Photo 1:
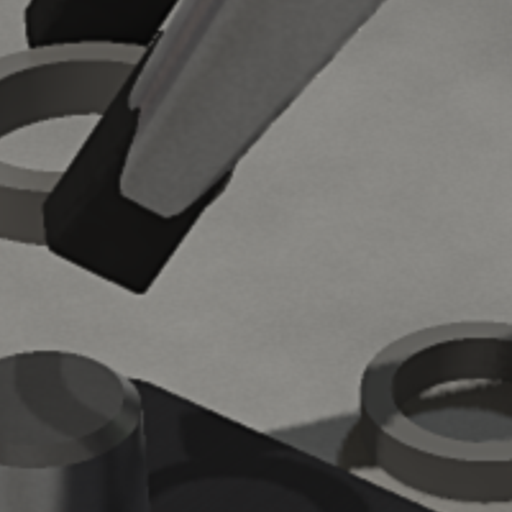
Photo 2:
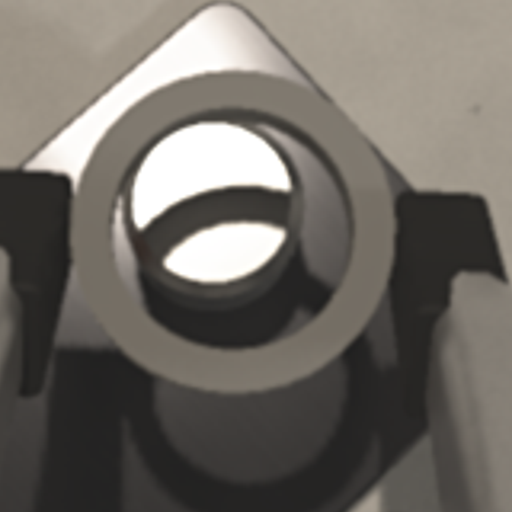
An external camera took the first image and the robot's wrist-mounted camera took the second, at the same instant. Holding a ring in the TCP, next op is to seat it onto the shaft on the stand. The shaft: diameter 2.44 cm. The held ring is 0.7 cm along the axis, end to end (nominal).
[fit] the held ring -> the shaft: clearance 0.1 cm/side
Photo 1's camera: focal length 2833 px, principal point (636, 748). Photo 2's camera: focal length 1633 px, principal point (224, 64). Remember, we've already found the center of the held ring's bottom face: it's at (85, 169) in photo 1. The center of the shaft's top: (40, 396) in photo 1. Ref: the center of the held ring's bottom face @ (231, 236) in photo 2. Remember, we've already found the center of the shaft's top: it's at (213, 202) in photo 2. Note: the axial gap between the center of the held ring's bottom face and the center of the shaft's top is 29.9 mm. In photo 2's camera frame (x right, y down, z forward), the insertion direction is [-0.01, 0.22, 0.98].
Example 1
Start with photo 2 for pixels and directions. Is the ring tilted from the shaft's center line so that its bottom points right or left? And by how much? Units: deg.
Left, 1°
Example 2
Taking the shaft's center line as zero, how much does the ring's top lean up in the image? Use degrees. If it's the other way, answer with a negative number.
2
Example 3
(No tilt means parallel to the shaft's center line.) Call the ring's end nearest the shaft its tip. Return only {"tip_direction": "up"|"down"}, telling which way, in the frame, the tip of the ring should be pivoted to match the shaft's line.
{"tip_direction": "up"}
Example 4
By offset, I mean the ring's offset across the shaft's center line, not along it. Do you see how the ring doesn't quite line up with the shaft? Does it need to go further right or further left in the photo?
It needs to go further left.
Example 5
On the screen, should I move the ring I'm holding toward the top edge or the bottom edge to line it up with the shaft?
top
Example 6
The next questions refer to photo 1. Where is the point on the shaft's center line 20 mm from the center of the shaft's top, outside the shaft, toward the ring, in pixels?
(26, 257)
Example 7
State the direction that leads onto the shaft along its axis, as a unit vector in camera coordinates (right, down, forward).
[-0.05, 0.75, 0.66]
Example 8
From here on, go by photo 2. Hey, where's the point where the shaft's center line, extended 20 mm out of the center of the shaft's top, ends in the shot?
(213, 179)
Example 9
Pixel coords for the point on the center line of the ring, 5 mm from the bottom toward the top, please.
(232, 229)
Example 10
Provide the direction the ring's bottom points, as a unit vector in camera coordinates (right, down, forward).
[-0.02, 0.25, 0.97]
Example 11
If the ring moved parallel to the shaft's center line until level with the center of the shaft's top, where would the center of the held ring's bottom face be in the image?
(227, 263)
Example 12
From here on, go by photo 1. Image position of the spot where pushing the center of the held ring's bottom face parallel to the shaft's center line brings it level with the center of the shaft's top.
(103, 381)
